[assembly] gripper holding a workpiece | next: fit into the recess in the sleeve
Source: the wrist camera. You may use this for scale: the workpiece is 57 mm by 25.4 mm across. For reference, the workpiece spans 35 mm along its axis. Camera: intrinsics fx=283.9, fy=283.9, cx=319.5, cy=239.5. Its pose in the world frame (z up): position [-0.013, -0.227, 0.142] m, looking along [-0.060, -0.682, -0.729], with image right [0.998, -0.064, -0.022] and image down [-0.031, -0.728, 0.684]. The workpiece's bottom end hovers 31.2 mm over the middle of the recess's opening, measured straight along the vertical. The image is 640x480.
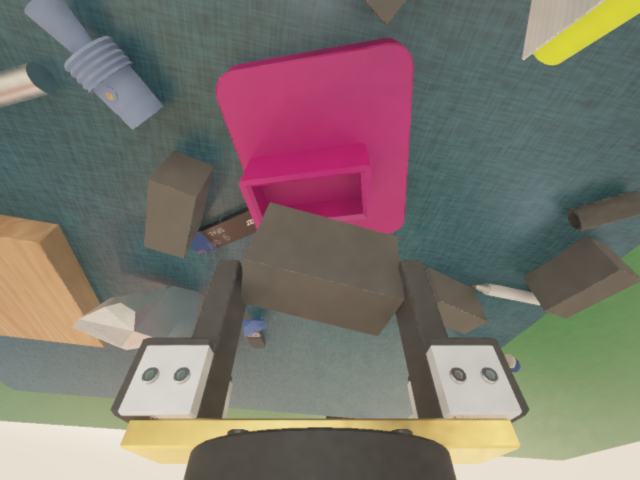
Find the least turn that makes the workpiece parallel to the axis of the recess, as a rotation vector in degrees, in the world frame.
[3, 6, 0]

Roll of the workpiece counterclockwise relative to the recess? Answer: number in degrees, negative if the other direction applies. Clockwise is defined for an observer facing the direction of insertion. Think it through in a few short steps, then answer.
Across its leading end, its midline runs from (267, 224) to (385, 255)
Matched to the recess, that would run from (268, 242) to (390, 238)
So it's rolled about 22° clockwise
Answer: -22

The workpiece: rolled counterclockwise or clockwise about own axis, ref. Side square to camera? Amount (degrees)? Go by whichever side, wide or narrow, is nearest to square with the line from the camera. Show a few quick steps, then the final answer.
Across its leading end, its midline runs from (267, 224) to (385, 255)
Square to the camera, that would run from (266, 230) to (388, 250)
So it's rolled about 7° clockwise
Answer: clockwise, 7°

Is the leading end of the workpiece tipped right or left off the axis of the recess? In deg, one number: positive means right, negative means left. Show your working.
Leading end at (327, 240)
30 mm back along its center line: (318, 290)
If it were straight, that would be at (326, 293)
The difference has a component of 8.3 px left
At about 2.6 px/mm, that's 8.3 / 2.6 = 3.2 mm
Its rear end leans asin(3.2 / 30) = 6° that way, so its leading end points right
Answer: 6

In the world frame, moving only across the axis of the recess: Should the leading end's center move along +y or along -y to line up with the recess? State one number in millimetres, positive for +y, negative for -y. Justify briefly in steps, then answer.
Move right ≈ -10.0 mm, along [0.99, -0.11, 0.00]
Move to the far side ≈ 1.8 mm, along [-0.11, -0.99, 0.00]
y: -10.0 × -0.11 + 1.8 × -0.99 = -0.7 mm
Answer: -0.7

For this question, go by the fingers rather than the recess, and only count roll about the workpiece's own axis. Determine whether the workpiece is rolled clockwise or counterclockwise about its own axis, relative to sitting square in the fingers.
clockwise

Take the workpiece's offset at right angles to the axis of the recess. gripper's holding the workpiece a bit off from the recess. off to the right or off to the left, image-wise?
to the right

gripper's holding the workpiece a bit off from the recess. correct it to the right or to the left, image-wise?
to the left

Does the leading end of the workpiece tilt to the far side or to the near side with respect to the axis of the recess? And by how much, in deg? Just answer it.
far side, 2°

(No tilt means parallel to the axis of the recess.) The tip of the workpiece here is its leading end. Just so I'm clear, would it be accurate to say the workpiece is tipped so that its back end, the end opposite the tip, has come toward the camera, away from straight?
Yes

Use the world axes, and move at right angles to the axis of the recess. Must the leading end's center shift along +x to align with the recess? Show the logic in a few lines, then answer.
Move right ≈ -10.0 mm, along [0.99, -0.11, 0.00]
Move to the far side ≈ 1.8 mm, along [-0.11, -0.99, 0.00]
x: -10.0 × 0.99 + 1.8 × -0.11 = -10.1 mm
Answer: no

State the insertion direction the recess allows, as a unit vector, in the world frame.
[0.00, 0.00, -1.00]

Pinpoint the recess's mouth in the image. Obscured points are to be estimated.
(308, 202)

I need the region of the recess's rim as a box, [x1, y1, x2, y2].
[250, 175, 363, 226]

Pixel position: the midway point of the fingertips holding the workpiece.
(319, 276)

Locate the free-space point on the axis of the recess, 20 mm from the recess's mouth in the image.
(306, 226)

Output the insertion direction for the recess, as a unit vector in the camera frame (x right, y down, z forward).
[0.02, -0.68, 0.73]

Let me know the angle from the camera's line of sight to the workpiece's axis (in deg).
41°
